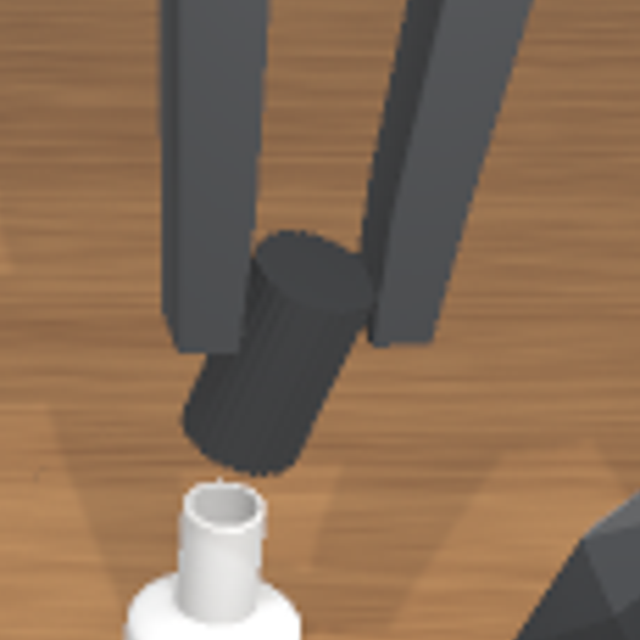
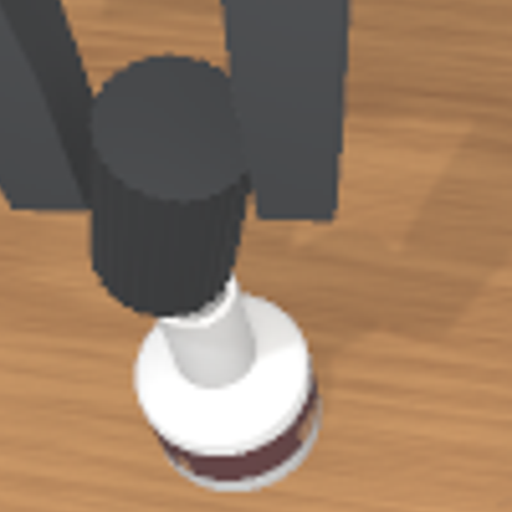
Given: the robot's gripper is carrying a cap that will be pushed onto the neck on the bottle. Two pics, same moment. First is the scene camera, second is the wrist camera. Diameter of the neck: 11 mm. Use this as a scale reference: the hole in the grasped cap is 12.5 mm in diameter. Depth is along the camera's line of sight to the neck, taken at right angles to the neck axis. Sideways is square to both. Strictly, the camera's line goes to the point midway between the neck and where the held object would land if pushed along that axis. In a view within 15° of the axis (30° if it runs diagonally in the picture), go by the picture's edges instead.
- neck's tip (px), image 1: [224, 504]
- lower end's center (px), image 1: [239, 434]
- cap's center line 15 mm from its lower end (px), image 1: [279, 349]
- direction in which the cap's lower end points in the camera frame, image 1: [-0.21, 0.75, 0.63]
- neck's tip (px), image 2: [192, 288]
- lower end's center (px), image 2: [163, 252]
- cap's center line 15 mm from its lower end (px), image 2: [169, 190]
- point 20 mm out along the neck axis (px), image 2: [158, 196]
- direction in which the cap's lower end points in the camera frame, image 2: [-0.23, 0.34, 0.91]
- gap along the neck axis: 14.8 mm
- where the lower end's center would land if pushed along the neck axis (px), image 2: [189, 318]
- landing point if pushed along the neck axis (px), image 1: [231, 523]
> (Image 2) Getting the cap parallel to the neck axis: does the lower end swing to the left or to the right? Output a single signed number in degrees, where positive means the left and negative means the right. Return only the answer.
-11
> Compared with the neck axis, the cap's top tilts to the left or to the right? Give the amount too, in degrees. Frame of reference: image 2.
11° right
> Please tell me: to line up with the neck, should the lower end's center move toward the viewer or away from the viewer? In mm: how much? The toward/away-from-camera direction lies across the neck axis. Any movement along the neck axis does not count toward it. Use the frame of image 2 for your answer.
3.9 mm away
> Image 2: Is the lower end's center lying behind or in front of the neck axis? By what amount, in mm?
3.9 mm in front
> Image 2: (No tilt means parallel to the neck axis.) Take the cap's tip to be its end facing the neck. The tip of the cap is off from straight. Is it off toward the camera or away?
away
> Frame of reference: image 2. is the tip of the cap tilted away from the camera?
yes
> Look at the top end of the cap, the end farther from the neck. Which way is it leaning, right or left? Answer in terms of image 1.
Right
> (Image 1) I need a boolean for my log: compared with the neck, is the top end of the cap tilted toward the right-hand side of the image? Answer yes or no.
yes
